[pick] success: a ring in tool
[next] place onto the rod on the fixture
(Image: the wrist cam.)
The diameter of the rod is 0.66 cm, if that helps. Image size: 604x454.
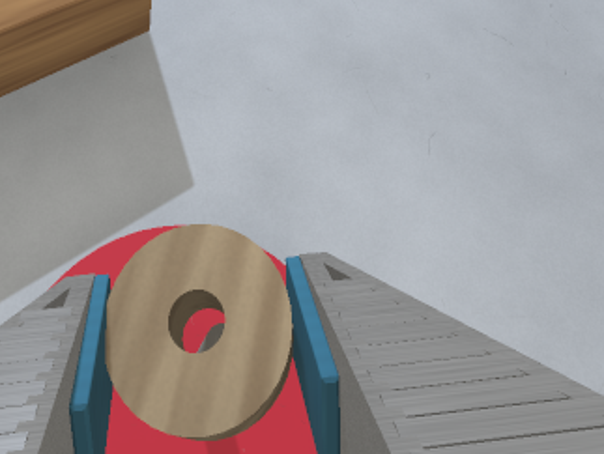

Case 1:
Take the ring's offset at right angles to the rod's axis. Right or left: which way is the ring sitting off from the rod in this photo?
left

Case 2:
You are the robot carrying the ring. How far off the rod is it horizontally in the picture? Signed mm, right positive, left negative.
-3.4 mm

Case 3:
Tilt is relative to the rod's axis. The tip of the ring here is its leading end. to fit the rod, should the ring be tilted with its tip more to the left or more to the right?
left

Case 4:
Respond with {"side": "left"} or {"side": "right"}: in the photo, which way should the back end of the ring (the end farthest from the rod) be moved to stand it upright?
{"side": "right"}

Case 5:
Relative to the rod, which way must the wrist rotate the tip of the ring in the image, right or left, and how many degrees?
Left, 13 degrees
